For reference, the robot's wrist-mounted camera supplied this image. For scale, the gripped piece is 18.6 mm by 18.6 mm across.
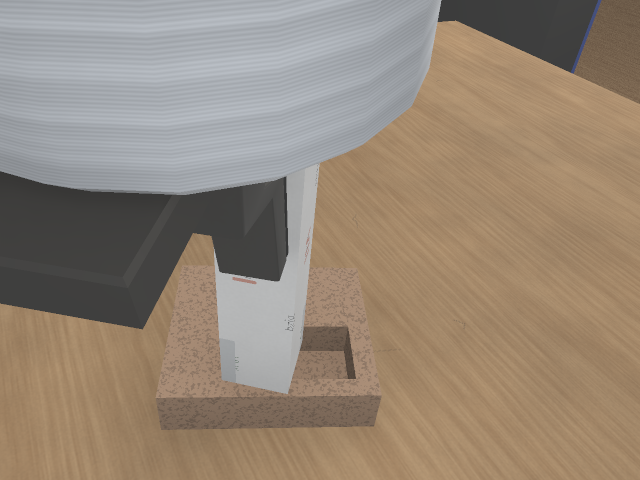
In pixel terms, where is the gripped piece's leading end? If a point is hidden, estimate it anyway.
(263, 361)
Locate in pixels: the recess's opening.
(318, 351)
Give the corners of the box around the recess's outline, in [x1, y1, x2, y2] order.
[284, 326, 356, 379]
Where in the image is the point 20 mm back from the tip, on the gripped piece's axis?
(264, 314)
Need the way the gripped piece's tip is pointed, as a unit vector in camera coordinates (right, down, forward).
[-0.08, 0.76, 0.65]
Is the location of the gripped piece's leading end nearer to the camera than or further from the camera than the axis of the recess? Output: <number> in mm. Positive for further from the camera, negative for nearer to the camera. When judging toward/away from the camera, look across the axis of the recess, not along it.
-5.6
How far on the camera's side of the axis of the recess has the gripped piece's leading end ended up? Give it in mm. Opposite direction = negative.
5.6
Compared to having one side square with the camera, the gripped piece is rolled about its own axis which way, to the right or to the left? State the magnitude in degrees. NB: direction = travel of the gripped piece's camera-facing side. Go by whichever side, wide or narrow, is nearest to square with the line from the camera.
14° left
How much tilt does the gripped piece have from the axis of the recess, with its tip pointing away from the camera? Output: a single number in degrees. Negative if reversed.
3
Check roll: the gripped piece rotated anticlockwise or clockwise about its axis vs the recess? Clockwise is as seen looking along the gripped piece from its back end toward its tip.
clockwise
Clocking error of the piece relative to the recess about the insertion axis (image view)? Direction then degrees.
CW 15 deg
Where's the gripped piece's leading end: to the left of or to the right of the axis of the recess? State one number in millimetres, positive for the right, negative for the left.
-15.7
